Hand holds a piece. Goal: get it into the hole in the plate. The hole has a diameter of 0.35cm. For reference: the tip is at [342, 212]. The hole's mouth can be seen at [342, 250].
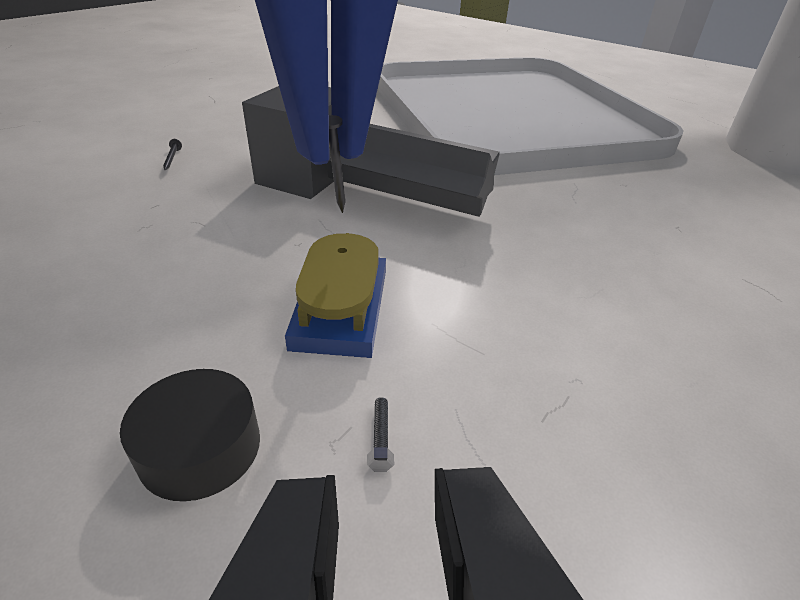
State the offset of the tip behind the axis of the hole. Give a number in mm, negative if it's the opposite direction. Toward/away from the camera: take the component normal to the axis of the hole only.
0.6
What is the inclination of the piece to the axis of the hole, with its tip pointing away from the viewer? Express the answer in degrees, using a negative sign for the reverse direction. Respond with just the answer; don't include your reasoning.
6
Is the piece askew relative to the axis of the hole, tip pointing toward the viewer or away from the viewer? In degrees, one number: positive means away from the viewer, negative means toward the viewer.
6
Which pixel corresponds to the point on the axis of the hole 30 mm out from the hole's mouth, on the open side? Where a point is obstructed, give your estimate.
[339, 172]
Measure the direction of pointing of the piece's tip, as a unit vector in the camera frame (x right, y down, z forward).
[0.02, 0.69, 0.72]
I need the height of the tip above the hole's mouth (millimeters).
15.0 mm
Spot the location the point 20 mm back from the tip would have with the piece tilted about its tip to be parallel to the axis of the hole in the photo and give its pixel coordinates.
[340, 156]
